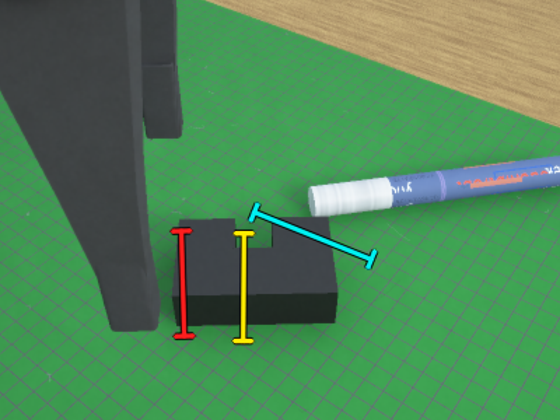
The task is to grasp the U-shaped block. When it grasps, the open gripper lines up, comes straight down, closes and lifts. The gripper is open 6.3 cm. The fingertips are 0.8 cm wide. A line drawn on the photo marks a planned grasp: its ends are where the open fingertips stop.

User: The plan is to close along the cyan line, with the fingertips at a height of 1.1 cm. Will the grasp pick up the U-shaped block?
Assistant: No
